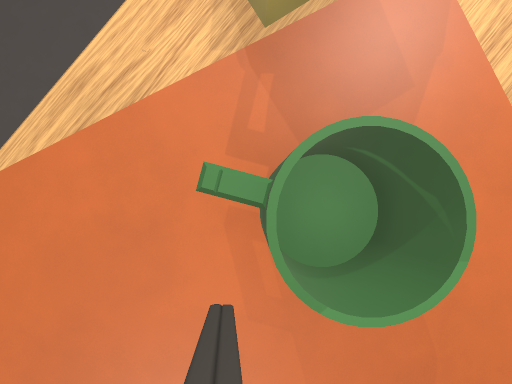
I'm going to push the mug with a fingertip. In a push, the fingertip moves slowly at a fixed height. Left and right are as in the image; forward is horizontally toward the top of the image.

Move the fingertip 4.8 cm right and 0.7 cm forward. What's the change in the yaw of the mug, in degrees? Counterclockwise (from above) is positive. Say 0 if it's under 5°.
23

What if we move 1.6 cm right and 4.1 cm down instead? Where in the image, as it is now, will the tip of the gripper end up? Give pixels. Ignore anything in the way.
(261, 287)

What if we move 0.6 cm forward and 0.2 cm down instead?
(222, 298)
